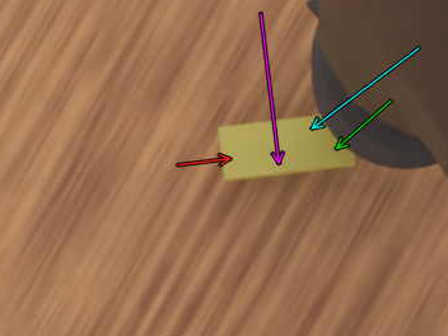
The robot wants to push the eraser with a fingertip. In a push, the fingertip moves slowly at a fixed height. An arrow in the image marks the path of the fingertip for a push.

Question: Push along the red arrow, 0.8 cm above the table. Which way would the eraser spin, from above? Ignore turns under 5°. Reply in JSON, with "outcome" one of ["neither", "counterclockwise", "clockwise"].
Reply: {"outcome": "neither"}

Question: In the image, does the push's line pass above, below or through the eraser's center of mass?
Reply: Through it

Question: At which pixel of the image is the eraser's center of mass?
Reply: (287, 147)

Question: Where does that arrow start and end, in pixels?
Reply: From (177, 165) to (229, 158)
